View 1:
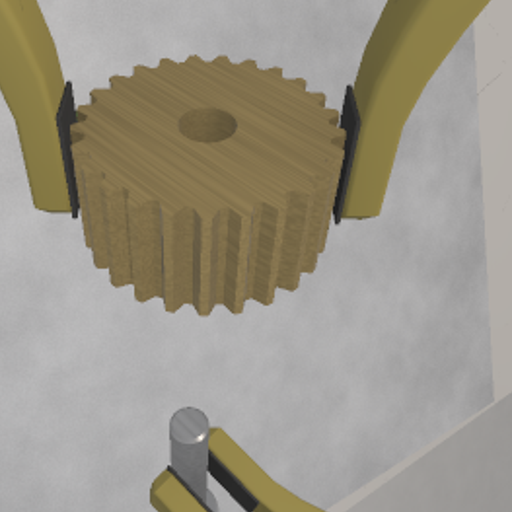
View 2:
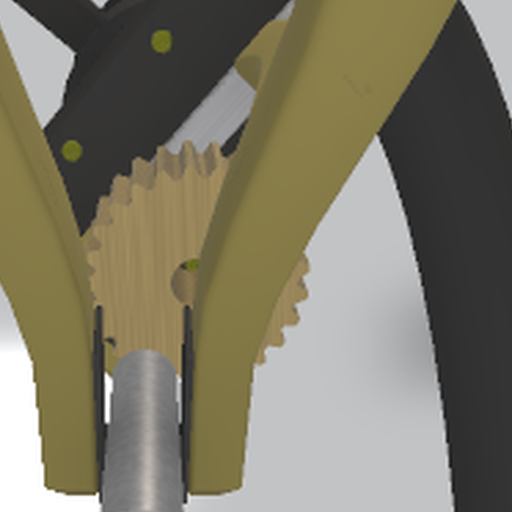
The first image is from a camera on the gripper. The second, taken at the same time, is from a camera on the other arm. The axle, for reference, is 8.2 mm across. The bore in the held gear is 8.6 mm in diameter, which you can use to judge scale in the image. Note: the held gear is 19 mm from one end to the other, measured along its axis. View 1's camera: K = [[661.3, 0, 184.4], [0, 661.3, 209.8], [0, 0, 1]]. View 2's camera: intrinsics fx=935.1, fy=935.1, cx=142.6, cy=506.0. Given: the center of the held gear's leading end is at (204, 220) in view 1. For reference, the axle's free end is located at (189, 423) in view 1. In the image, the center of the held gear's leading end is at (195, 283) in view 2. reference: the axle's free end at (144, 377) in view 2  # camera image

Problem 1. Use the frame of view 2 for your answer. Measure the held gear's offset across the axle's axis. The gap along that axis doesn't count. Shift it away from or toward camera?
Toward
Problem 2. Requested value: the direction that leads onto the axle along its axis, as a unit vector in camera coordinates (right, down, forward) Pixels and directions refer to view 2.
[-0.01, 0.54, -0.84]
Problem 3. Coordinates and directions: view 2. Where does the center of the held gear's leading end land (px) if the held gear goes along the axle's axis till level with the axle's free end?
(210, 410)
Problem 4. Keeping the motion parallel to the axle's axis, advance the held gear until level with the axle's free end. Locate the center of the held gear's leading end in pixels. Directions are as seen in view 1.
(201, 383)
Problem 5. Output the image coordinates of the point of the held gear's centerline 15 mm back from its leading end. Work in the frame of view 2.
(193, 256)
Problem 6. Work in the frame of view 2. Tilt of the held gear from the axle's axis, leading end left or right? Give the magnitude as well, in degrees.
0°
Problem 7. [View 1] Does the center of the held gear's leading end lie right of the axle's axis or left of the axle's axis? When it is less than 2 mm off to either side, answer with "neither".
right
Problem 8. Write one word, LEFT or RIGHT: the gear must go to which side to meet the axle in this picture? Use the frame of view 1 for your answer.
LEFT
